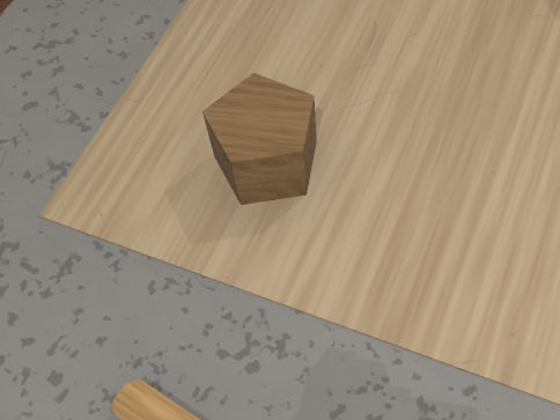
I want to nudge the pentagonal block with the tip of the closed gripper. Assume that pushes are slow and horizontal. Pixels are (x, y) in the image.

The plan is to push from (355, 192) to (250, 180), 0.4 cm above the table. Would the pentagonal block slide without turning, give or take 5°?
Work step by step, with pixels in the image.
In the image, it goes mostly left.
The center of mass is at (264, 141). Projected to the push's height, it's at (267, 158).
The push's line passes below the center of mass.
Pushing left, below the center of mass, turns it clockwise.
Answer: No
